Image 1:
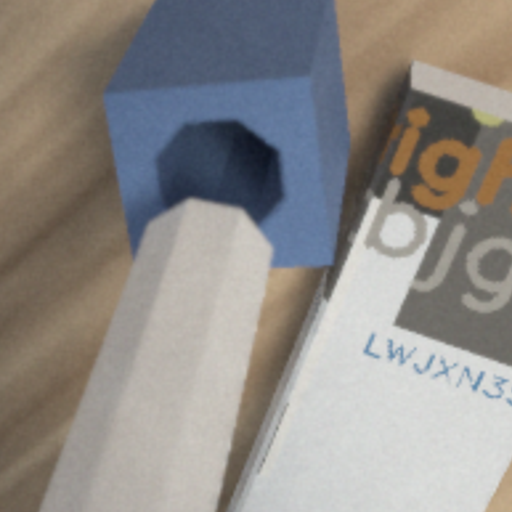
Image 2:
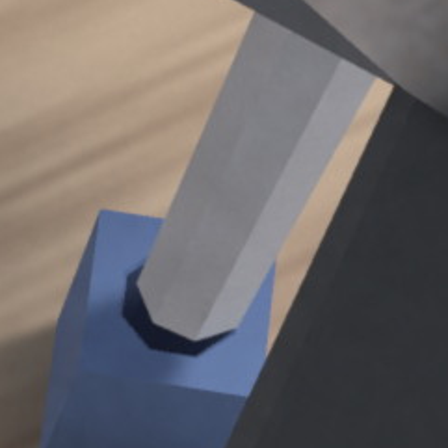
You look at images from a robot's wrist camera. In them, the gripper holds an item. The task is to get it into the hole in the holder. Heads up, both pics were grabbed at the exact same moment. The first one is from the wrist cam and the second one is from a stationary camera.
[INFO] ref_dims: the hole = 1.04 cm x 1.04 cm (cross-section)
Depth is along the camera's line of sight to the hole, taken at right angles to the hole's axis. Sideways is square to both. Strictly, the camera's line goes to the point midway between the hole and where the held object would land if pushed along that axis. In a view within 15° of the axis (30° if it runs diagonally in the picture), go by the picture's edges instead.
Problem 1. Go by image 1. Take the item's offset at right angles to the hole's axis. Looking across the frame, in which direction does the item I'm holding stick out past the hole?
To the right.

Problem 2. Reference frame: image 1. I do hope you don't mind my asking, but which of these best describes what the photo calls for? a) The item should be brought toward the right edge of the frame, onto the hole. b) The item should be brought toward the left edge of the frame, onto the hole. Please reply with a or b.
b

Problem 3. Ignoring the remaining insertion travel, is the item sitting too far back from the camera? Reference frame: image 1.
Yes.

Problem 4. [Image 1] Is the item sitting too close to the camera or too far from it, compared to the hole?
Too far

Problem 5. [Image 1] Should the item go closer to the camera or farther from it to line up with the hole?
Closer

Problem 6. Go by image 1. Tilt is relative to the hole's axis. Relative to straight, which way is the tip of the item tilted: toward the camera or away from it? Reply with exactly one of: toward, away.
toward
